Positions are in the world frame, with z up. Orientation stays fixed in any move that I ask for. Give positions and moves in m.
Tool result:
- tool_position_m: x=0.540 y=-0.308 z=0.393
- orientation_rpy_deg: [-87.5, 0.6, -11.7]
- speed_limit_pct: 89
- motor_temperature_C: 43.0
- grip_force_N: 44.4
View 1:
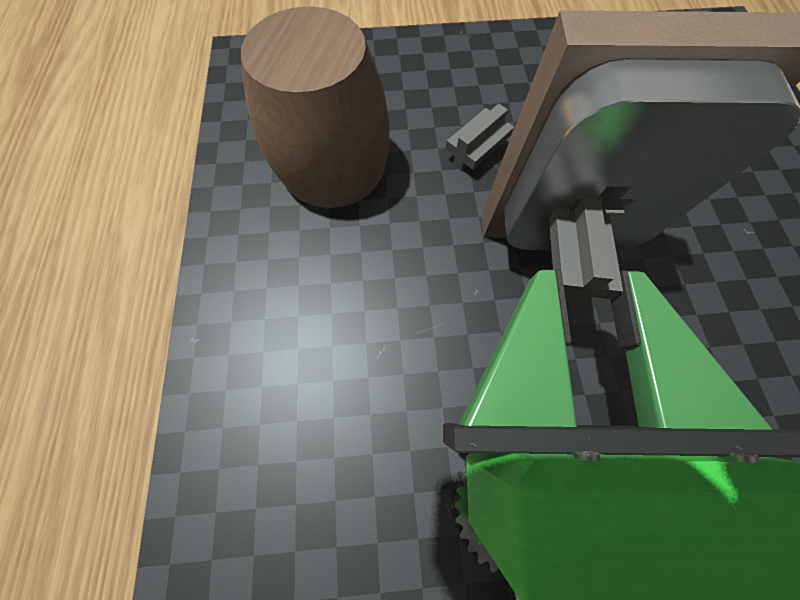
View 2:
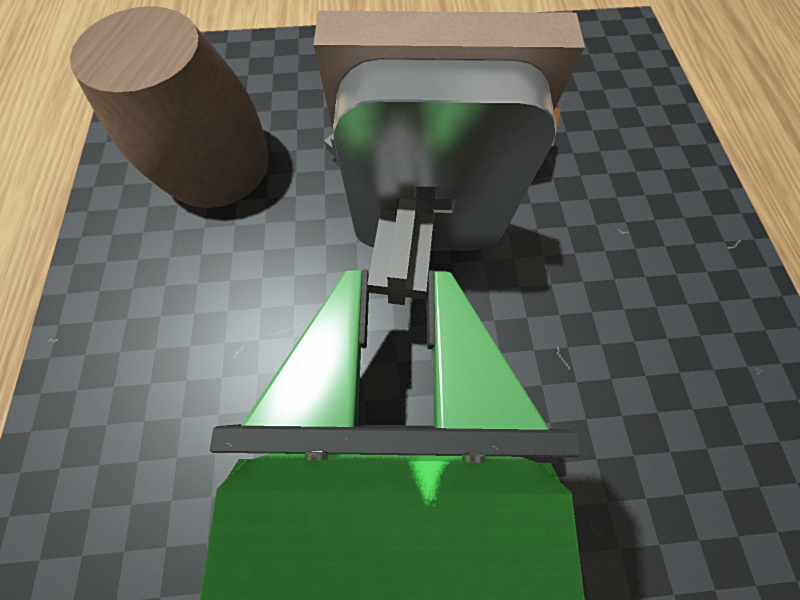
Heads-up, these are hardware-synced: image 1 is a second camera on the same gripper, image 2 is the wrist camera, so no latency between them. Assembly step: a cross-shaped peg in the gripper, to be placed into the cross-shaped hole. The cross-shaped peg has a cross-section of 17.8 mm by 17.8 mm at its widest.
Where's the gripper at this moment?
x=0.540 y=-0.308 z=0.393
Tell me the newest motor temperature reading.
43.0 C
